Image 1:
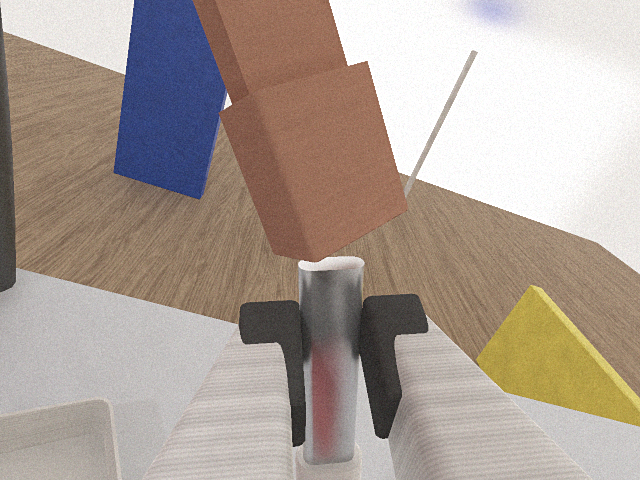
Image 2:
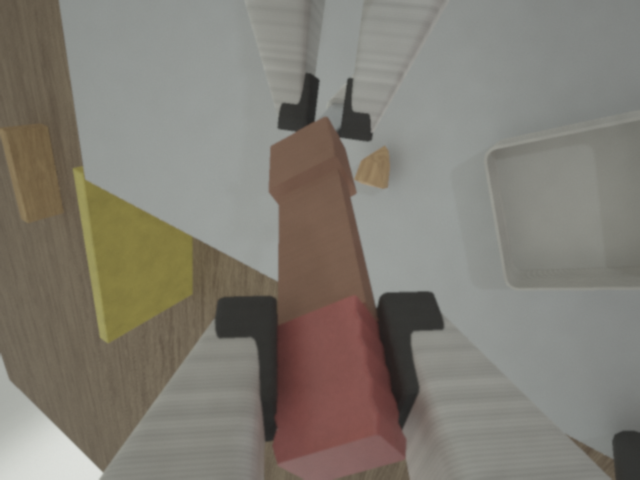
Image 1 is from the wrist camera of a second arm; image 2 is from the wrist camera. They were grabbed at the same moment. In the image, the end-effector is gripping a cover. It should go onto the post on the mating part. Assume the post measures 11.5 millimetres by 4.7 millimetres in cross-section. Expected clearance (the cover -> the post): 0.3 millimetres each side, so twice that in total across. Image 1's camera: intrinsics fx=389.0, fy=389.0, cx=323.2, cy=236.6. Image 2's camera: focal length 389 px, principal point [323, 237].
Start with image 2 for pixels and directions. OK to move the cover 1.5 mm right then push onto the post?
Not yet. Tilt the cover's rear end 17 deg left and 10 deg up in the image, pivoting on its leading end. Roll it 31 deg clockwise, as seen from its rear end. Then make that move, and push it straight on.
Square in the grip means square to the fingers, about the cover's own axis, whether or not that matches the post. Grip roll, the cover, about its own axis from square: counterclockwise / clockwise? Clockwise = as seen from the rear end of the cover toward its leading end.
counterclockwise
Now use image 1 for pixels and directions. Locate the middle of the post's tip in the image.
[331, 263]
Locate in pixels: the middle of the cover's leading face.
[341, 232]
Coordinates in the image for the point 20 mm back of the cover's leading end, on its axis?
[301, 112]
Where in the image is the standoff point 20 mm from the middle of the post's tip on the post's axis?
[333, 146]
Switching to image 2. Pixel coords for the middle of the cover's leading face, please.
[308, 148]
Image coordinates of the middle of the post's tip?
[317, 143]
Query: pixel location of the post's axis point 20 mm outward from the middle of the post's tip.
[300, 165]
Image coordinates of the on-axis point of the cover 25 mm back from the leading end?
[313, 194]
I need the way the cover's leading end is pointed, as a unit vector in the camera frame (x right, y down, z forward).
[-0.08, -0.66, 0.75]
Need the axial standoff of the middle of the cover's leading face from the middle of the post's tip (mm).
5.7 mm
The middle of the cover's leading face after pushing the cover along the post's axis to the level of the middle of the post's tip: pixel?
[312, 142]
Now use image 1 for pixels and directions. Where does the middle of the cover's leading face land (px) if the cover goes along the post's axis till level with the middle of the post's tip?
[340, 263]
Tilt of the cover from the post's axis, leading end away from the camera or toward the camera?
toward
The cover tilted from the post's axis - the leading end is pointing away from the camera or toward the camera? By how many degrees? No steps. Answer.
toward, 7 deg
